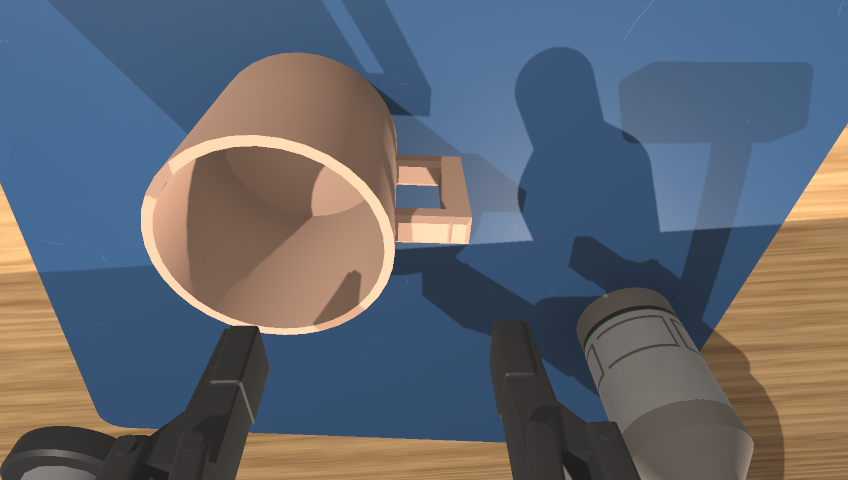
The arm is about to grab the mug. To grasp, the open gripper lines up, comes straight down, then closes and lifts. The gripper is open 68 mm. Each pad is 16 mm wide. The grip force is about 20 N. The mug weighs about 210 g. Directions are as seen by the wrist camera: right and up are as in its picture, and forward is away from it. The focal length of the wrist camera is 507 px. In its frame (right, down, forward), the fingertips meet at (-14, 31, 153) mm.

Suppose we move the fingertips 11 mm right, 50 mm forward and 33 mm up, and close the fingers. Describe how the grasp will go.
It's held firmly, and lifts cleanly.

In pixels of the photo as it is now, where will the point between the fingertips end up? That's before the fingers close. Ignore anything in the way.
(416, 237)

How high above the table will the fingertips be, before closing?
54 mm

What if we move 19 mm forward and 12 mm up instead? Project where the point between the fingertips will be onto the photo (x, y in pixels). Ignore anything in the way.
(383, 296)

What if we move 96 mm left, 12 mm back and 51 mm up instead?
(26, 168)
